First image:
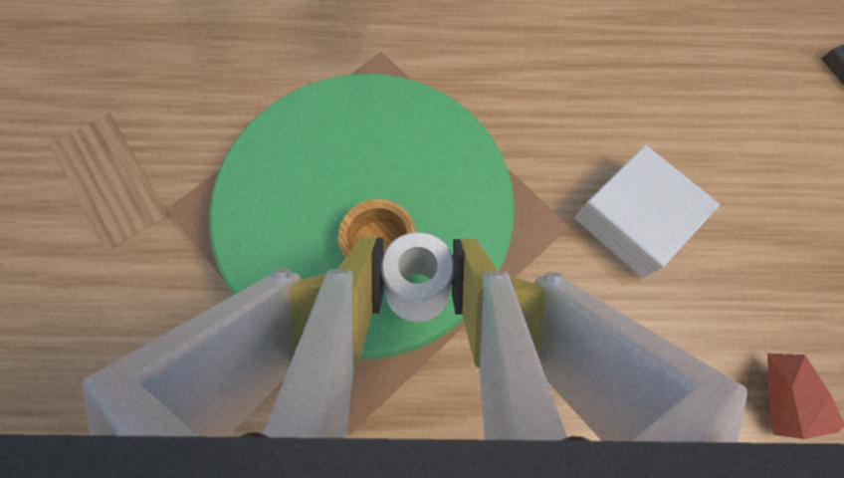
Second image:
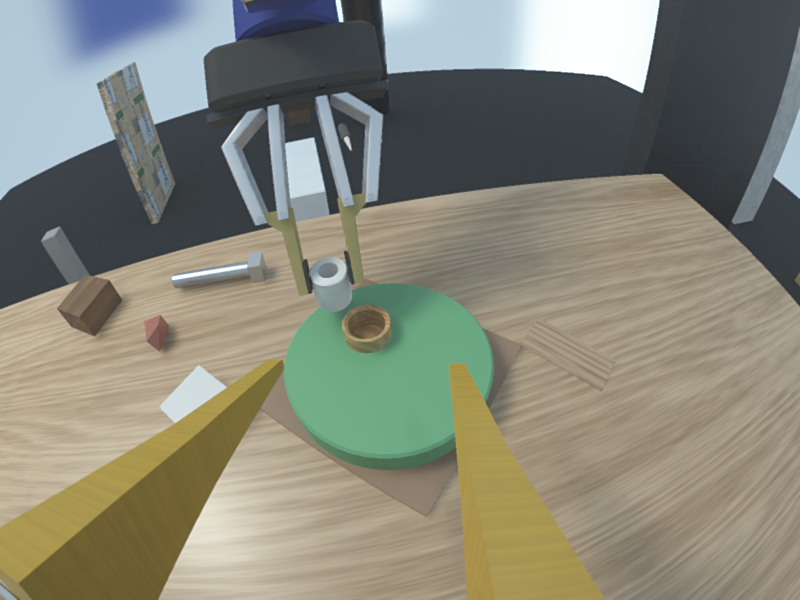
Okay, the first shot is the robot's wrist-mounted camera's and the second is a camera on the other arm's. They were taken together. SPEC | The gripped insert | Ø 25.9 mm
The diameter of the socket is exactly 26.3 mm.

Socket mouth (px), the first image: [376, 234]
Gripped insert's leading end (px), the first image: [417, 290]
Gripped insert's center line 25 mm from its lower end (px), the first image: [417, 268]
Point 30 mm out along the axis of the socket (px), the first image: [370, 207]
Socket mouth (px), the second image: [366, 322]
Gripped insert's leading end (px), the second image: [334, 297]
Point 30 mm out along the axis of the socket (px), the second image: [361, 291]
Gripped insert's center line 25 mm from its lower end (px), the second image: [328, 273]
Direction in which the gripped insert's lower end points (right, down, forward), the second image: [0.01, 0.61, 0.79]
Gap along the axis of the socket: 4.4 mm
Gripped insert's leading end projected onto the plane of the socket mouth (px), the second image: [335, 301]
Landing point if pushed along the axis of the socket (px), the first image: [417, 292]

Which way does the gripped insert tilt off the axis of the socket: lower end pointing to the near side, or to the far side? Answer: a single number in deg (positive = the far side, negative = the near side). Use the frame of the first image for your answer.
-5.5

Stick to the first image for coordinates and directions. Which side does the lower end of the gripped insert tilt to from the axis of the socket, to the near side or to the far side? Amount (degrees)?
Near side, 5.5°

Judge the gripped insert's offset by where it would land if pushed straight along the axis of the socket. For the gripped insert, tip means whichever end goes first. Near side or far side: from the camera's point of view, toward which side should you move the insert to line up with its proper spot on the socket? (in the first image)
Far side
